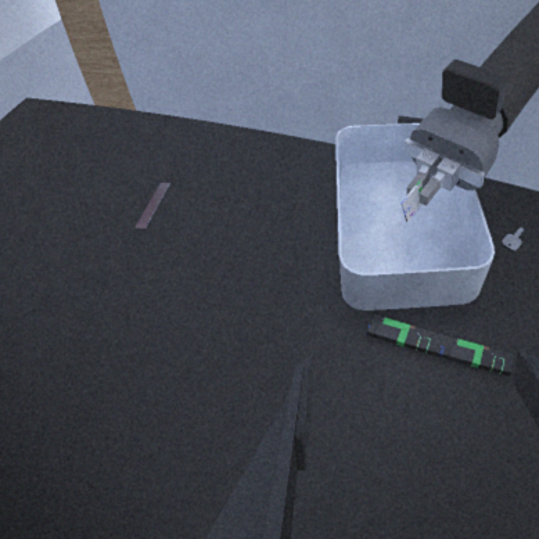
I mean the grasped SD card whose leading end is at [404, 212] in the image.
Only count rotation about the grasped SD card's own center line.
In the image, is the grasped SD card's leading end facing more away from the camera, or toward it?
Toward
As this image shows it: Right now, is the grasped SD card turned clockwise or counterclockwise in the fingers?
Counterclockwise
